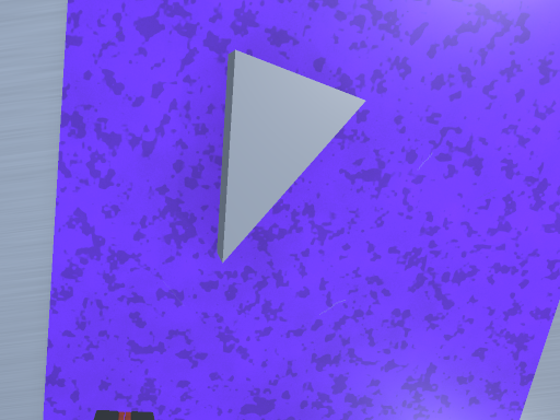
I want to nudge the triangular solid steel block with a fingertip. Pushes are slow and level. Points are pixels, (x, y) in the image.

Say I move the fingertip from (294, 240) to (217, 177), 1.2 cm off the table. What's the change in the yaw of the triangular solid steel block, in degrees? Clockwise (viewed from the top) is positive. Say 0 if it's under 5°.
41
